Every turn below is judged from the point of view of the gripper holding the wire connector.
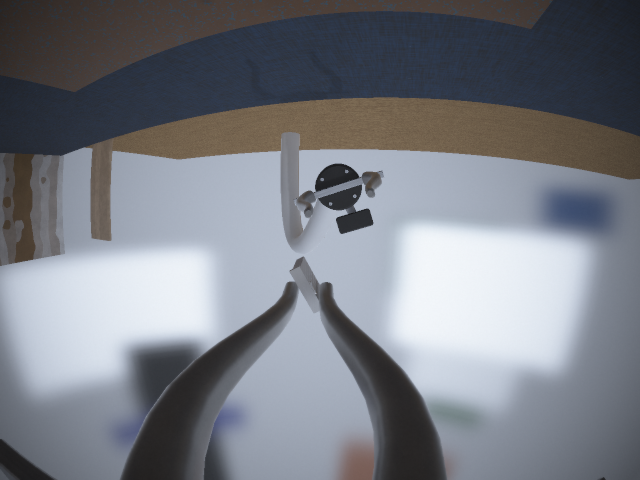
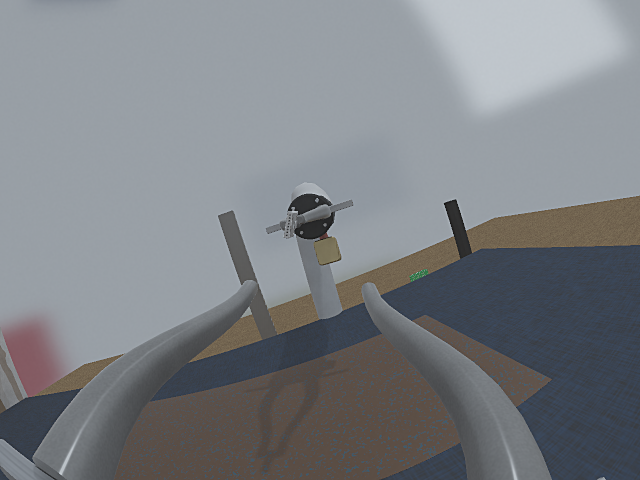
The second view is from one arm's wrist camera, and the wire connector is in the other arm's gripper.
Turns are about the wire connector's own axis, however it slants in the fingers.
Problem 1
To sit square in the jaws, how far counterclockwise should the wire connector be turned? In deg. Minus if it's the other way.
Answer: -28.9
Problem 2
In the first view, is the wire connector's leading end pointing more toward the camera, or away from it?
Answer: Away
